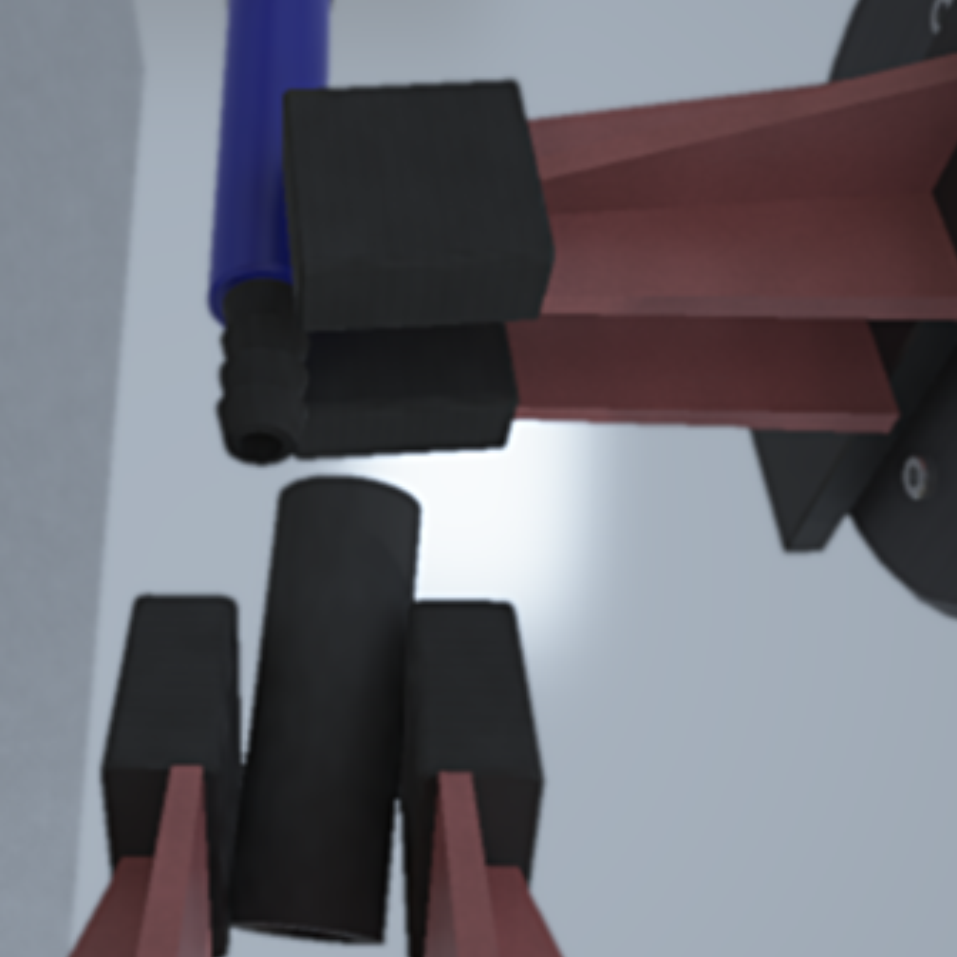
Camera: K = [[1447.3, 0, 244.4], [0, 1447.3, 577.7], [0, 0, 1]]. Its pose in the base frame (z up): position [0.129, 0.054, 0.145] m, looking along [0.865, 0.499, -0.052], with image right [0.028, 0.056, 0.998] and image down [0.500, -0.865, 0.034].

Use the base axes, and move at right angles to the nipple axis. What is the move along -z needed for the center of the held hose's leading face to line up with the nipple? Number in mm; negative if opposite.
+9
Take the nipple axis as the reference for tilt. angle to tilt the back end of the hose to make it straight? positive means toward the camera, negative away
+11.5°
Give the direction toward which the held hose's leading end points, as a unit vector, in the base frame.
[-0.20, 0.98, 0.07]
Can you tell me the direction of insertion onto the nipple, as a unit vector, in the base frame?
[0.00, 1.00, -0.01]
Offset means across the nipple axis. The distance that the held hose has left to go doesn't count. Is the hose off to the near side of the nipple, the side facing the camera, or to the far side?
far
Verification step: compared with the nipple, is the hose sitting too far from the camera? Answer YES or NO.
YES
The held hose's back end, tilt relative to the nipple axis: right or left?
left
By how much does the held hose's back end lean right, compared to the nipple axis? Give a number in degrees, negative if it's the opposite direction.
-4.9
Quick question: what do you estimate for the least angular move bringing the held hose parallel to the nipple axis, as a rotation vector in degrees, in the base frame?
[-5, 0, -11]
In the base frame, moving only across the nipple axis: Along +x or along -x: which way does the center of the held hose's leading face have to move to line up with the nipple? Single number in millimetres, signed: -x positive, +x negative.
+6
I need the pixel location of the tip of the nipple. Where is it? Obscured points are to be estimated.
(259, 445)
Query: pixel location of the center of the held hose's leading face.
(350, 501)
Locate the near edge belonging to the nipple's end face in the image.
(259, 424)
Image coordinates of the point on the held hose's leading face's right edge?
(423, 509)
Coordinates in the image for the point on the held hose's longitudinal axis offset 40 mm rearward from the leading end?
(309, 890)
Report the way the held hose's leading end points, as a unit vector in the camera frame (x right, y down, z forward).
[0.12, -0.94, 0.31]
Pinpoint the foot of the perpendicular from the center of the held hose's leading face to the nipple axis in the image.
(258, 465)
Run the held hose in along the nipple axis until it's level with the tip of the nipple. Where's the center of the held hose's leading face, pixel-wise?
(350, 482)
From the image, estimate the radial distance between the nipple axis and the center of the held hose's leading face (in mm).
11 mm
